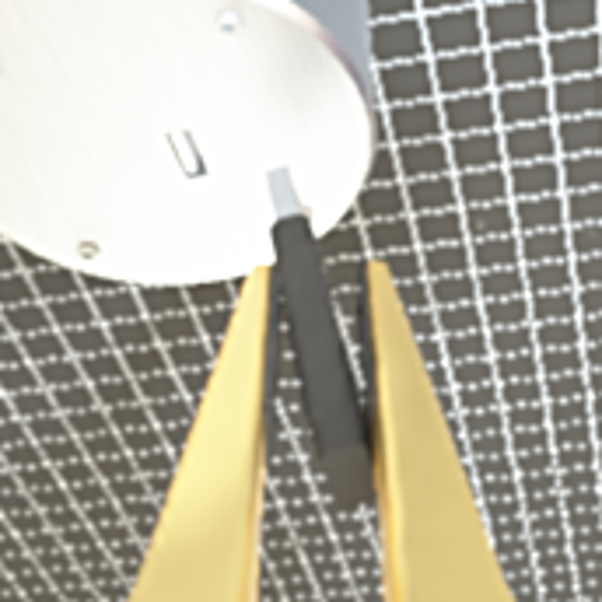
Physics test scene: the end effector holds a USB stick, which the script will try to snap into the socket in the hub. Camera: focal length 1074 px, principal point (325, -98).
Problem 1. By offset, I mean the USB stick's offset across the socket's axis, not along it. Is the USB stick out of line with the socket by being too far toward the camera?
Yes
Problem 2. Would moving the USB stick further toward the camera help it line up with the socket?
No
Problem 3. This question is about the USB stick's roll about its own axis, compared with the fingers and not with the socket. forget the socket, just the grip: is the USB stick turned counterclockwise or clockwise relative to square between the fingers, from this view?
counterclockwise
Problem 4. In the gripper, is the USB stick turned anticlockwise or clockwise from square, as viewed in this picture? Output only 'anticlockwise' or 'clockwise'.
anticlockwise
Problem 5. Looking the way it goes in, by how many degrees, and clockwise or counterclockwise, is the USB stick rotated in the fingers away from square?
It's rotated 12° counterclockwise away from square.
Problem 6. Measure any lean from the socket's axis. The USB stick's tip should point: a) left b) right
b
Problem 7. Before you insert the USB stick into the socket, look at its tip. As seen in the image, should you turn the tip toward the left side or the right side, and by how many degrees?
The right side, 11 degrees
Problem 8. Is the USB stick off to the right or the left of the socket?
It's off to the right.
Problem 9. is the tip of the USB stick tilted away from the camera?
yes
